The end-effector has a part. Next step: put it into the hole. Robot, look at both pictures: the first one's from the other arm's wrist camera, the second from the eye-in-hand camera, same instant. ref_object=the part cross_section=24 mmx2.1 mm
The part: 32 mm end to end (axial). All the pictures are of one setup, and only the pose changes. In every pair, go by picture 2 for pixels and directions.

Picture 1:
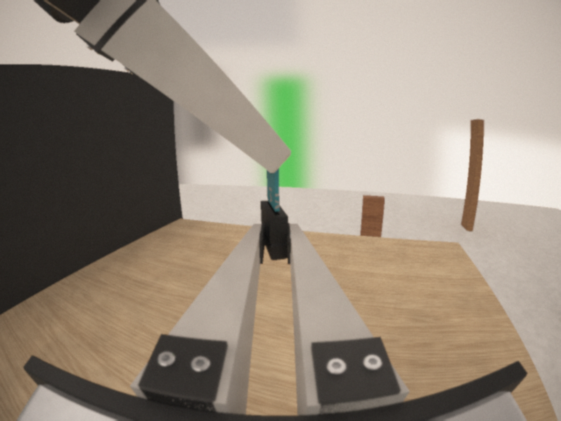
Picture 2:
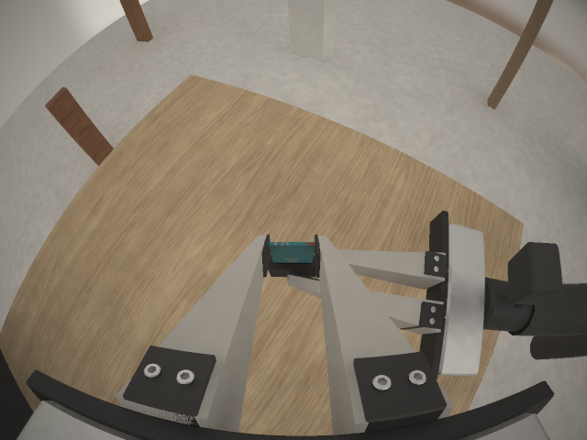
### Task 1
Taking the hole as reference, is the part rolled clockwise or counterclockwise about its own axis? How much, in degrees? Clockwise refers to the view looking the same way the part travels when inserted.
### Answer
0.0°
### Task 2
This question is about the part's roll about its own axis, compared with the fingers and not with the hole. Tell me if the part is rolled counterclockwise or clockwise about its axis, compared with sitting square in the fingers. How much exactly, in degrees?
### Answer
0.0°
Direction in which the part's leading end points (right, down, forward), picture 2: [0.01, 0.42, 0.91]

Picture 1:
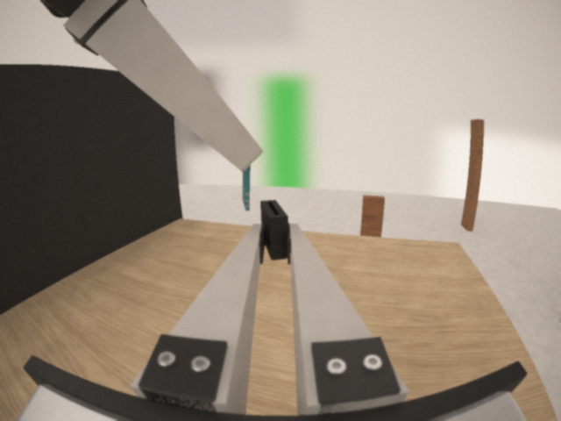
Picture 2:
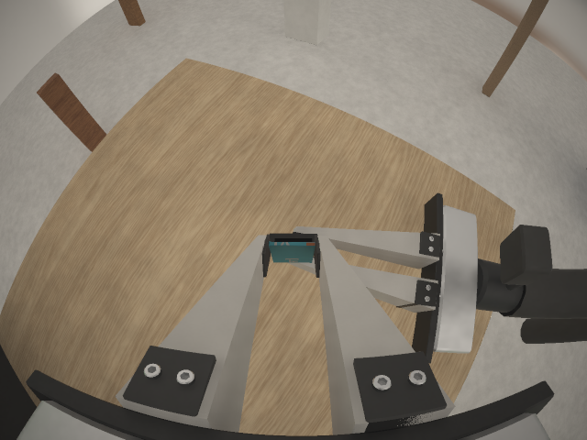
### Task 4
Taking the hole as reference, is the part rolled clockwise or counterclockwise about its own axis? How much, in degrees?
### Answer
Clockwise, 0.6°
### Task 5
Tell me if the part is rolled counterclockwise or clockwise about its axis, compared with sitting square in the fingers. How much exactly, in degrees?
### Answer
0.0°
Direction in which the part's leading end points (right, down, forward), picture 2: [0.01, 0.42, 0.91]
